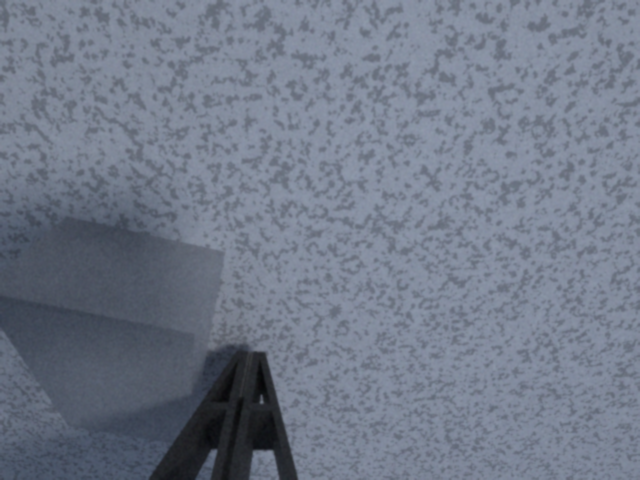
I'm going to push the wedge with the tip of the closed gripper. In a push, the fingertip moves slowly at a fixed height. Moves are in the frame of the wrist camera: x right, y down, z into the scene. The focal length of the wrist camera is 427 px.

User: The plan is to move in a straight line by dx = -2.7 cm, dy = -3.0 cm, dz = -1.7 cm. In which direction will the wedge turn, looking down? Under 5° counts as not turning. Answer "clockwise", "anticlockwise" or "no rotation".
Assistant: anticlockwise

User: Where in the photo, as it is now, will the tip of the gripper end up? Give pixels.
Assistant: [158, 291]

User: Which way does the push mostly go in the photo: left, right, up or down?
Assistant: left

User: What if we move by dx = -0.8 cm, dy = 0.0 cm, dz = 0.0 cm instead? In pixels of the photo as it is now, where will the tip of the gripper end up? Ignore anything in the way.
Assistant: [231, 369]

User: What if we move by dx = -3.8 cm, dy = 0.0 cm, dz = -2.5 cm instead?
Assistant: [112, 393]

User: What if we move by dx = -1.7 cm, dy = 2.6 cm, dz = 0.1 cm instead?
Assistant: [204, 441]
